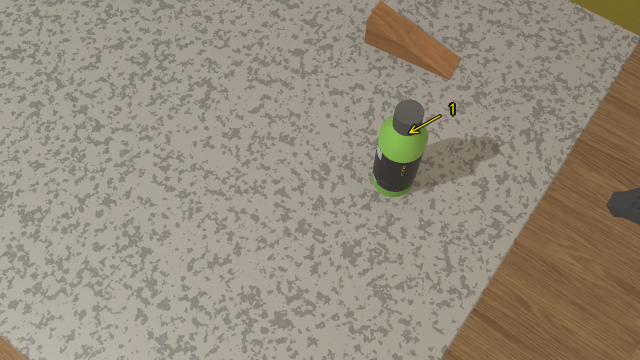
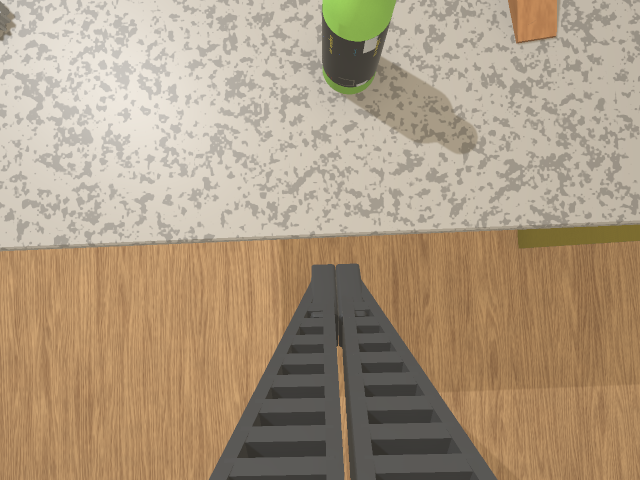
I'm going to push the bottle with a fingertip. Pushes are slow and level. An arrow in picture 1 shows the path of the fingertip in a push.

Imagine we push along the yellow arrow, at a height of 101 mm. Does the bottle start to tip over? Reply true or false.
true
